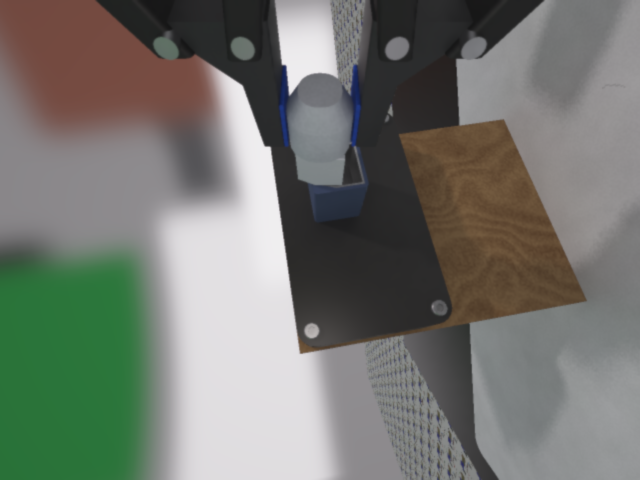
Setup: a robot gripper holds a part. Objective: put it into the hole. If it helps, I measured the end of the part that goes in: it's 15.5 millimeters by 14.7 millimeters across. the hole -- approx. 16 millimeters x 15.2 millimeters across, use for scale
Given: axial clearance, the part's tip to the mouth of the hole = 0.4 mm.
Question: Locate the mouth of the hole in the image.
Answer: (336, 165)

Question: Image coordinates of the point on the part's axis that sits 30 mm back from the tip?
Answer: (319, 98)

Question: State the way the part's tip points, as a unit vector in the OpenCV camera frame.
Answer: [0.00, 0.37, 0.93]

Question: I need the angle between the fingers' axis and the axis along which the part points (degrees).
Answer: 5°

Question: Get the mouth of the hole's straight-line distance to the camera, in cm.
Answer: 11.4 cm

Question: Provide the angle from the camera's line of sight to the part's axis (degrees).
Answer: 35°

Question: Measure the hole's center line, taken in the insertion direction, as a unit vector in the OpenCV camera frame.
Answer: [0.00, 0.34, 0.94]

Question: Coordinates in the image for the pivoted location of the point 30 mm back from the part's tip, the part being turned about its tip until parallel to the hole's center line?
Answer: (320, 100)

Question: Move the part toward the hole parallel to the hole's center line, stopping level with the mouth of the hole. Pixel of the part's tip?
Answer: (319, 166)

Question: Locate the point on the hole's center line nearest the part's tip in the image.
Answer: (336, 164)

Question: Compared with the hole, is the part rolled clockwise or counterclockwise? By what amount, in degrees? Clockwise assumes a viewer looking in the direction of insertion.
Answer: Clockwise, 10°

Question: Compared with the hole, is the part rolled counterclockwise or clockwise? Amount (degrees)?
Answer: Clockwise, 10°

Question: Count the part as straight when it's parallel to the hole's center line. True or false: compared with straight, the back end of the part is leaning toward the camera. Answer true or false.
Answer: false

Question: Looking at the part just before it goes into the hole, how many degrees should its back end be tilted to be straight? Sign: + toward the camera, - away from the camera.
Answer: +2°
